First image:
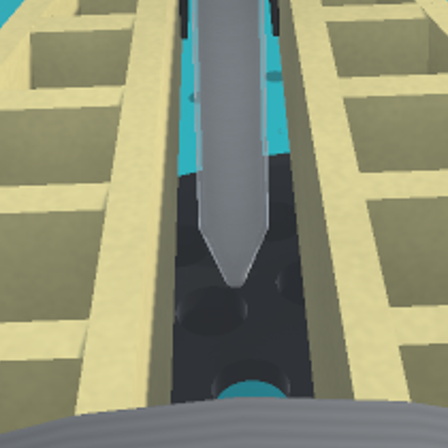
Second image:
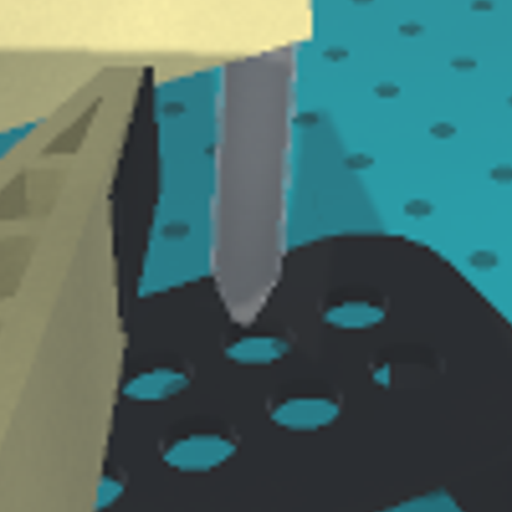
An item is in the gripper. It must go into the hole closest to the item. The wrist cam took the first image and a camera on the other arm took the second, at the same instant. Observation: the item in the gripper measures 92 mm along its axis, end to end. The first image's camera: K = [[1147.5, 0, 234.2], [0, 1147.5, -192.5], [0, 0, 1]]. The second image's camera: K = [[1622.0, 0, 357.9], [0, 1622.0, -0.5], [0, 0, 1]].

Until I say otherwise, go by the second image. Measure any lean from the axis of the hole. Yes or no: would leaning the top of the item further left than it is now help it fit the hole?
yes
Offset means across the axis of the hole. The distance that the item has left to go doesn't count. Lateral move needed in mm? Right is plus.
2.0 mm
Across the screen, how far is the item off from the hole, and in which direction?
2.0 mm to the left
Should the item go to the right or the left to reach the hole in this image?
The right
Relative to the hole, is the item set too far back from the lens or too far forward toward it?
Too far forward toward the lens, 3.8 mm.
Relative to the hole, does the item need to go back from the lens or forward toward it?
Back from the lens, 3.8 mm.
